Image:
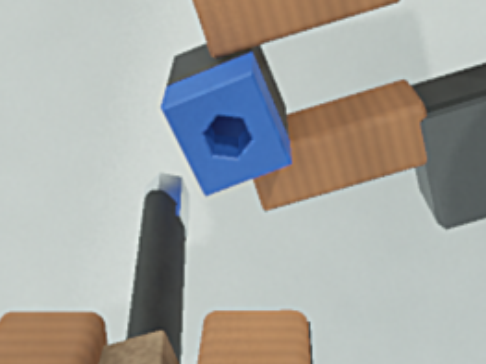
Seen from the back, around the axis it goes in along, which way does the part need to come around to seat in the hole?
Counterclockwise

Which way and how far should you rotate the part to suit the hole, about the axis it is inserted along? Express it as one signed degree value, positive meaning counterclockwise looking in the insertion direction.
+6°

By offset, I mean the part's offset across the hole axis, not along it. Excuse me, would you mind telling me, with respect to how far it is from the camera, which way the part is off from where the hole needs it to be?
Too far from the camera

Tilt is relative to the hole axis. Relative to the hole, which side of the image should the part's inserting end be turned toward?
Right

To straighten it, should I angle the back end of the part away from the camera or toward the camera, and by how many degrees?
Toward the camera, 3 degrees

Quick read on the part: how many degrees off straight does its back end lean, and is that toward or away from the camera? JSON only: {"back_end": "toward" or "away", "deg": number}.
{"back_end": "away", "deg": 3}

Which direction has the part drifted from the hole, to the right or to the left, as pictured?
It has drifted to the left.

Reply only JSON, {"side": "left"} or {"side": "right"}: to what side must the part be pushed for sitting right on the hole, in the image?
{"side": "right"}

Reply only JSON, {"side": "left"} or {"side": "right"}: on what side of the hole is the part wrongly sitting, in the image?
{"side": "left"}
